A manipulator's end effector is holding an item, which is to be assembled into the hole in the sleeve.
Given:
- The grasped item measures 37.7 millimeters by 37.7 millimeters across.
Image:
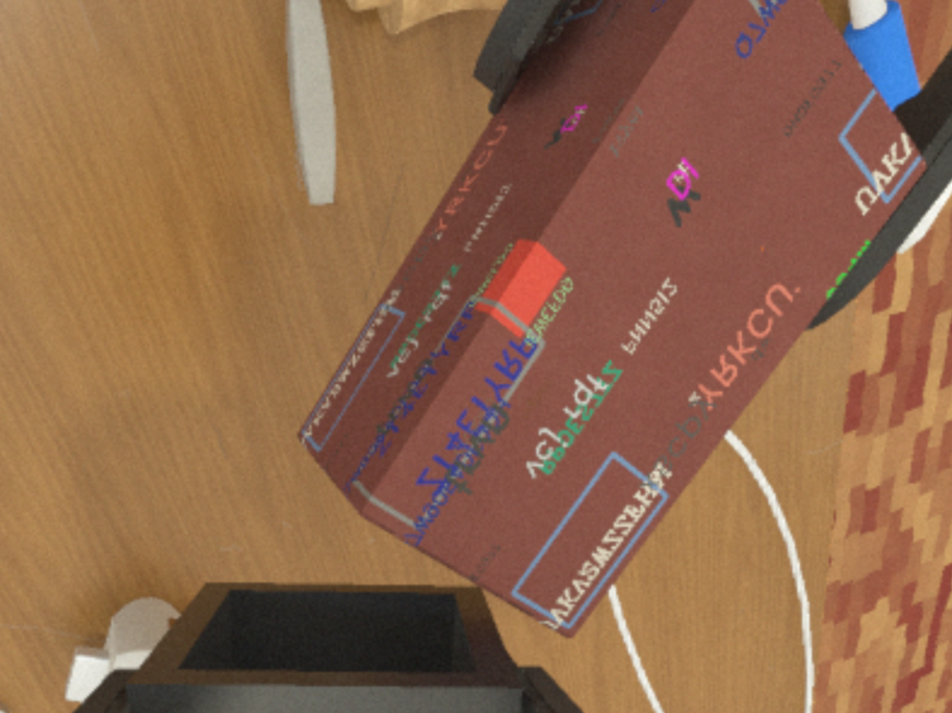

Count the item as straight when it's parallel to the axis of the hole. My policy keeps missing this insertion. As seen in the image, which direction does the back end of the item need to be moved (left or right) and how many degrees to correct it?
Left, 33 degrees

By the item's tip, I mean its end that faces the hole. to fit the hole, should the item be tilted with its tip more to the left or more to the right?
right

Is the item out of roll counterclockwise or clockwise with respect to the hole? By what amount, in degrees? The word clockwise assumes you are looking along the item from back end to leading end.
counterclockwise, 20°

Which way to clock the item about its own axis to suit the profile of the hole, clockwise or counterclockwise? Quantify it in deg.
clockwise, 20°

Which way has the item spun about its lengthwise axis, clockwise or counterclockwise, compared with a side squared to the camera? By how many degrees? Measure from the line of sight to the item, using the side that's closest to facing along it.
counterclockwise, 28°

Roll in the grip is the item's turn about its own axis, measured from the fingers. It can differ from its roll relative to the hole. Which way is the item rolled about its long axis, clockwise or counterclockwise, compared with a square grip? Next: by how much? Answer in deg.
counterclockwise, 20°

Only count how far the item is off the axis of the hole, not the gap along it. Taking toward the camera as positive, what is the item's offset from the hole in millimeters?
-4.0 mm

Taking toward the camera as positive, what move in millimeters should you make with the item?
4.0 mm

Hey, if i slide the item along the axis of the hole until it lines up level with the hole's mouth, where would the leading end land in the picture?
[423, 619]

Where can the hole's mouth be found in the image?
[336, 625]

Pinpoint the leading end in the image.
[425, 534]

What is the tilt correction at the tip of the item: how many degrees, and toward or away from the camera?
2° away from the camera

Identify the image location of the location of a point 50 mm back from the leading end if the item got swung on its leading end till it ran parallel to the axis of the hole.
[436, 154]

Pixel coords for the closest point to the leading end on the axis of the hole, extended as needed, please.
[335, 538]

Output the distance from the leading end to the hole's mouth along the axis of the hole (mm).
13.2 mm
